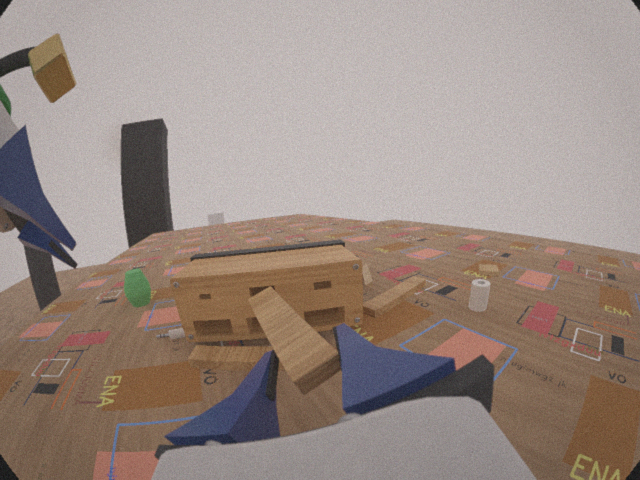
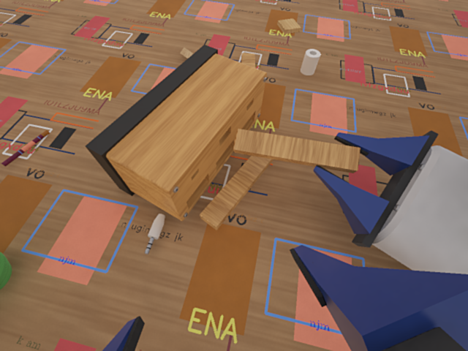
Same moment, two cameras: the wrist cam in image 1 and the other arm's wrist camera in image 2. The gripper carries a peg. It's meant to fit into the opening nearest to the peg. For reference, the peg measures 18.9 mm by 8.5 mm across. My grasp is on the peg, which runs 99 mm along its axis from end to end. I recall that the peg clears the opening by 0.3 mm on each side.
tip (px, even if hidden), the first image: (261, 297)
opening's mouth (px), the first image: (262, 292)
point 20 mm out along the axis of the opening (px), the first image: (260, 303)
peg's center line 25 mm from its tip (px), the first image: (269, 309)
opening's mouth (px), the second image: (225, 136)
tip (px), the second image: (236, 140)
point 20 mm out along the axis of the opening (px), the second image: (245, 145)
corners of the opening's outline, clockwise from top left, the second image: (231, 125), (230, 132), (219, 146), (219, 140)
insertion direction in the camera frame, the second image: [-0.87, -0.44, 0.24]
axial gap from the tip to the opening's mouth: 10.6 mm
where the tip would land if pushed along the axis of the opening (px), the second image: (225, 135)
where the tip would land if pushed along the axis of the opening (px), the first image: (262, 291)
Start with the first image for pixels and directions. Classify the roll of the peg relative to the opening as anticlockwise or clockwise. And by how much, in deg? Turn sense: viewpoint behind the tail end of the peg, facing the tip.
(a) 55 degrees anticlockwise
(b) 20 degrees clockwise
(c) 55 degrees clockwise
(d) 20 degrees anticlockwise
d
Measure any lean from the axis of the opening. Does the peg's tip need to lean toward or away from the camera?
It needs to lean toward the camera.
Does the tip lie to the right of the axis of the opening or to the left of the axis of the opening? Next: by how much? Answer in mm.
0.1 mm right
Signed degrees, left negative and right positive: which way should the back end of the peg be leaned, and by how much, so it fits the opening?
-14°
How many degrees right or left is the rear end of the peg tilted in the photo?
14° right.
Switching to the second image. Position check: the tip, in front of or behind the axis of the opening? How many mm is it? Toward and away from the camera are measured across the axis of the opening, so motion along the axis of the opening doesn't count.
0.0 mm
